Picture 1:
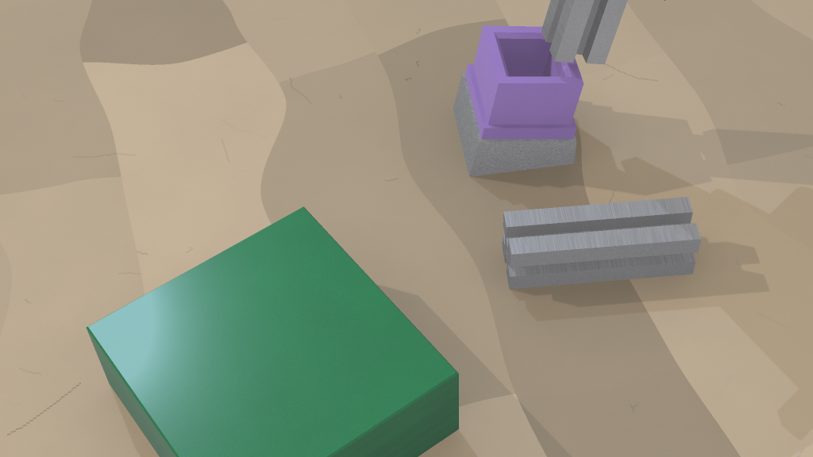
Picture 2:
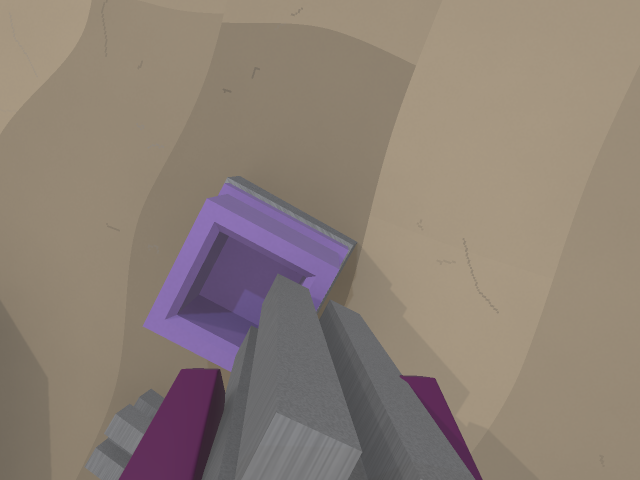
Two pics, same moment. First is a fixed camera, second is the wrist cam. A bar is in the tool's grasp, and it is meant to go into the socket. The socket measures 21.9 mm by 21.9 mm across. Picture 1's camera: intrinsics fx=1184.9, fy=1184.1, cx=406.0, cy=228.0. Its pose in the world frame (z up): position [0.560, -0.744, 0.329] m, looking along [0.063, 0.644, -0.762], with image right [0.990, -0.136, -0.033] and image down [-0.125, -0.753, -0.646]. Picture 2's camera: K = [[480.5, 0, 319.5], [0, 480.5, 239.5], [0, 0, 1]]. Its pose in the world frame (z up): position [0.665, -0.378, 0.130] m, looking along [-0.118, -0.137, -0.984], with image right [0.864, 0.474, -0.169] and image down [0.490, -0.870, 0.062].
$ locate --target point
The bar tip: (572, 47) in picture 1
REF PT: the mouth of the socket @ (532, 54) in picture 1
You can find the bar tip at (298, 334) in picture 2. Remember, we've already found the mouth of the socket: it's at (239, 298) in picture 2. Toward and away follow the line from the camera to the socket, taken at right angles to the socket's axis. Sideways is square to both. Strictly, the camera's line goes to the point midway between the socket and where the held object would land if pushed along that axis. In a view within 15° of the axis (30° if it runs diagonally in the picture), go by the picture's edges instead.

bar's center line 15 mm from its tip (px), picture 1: (583, 13)
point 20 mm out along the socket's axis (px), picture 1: (543, 12)
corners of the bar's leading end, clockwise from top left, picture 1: (541, 31), (589, 34), (604, 64), (554, 61)
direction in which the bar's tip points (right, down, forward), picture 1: [-0.18, 0.73, 0.66]
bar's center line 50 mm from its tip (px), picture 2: (315, 458)
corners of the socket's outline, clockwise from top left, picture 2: (217, 232), (306, 279), (260, 361), (174, 317)
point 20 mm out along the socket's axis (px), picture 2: (218, 327)
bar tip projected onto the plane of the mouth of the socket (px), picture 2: (299, 329)
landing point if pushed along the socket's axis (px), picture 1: (570, 54)
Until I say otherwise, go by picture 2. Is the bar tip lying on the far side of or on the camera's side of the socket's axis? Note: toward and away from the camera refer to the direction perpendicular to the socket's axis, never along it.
far side
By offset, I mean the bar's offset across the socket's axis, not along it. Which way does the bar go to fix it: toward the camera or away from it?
Toward the camera, 1 mm.
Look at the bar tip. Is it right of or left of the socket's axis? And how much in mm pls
right, 15 mm
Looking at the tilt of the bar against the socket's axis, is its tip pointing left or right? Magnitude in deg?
left, 5°
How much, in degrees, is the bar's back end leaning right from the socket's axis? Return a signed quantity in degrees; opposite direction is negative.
+5
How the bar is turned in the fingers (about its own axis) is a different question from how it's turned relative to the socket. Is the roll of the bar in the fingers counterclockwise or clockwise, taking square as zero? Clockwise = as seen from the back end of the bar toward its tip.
clockwise
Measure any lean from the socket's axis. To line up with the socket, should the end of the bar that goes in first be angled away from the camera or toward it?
toward
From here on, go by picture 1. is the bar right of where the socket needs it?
yes
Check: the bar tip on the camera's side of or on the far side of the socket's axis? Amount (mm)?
far side, 6 mm
